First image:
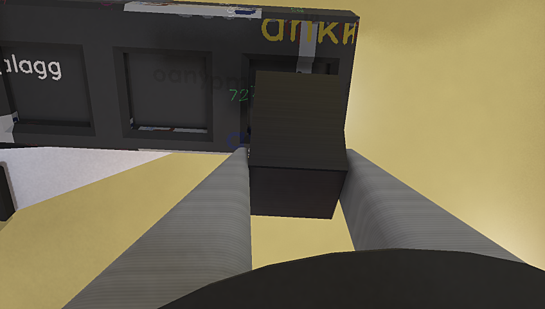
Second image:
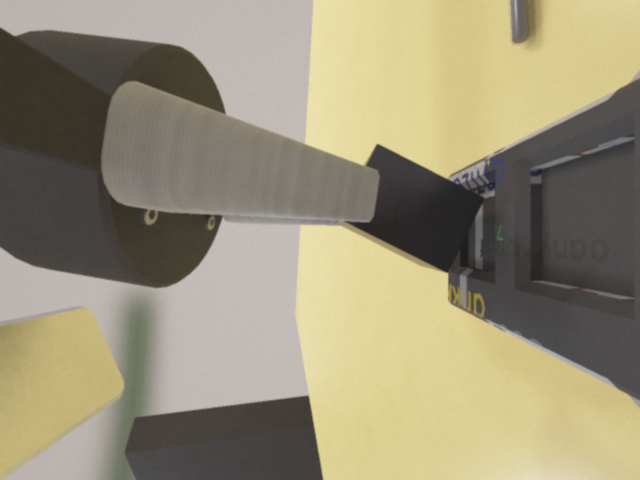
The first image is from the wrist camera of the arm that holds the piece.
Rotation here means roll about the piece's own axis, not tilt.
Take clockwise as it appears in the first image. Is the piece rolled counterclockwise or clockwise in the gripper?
counterclockwise
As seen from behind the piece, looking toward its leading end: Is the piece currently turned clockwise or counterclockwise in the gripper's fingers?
counterclockwise
